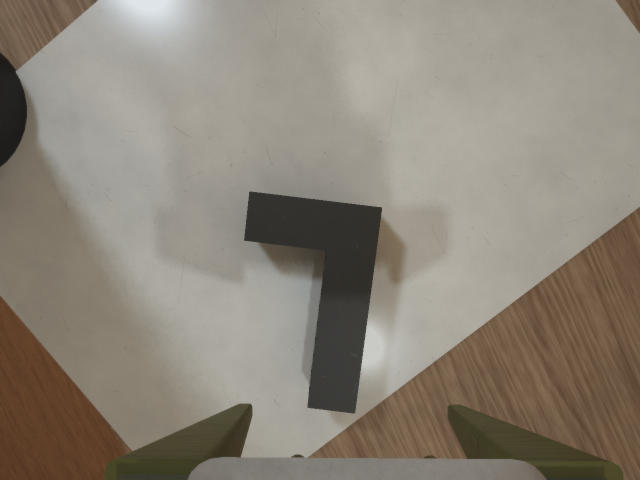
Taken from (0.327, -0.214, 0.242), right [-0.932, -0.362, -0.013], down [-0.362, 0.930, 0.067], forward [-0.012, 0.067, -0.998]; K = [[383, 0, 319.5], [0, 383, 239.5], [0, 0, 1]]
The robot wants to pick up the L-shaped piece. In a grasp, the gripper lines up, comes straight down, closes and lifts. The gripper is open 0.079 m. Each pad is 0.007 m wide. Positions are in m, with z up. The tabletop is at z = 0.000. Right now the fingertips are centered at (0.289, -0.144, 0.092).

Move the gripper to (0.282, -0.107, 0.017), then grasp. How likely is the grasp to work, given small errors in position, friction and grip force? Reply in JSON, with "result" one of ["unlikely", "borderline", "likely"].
{"result": "unlikely"}
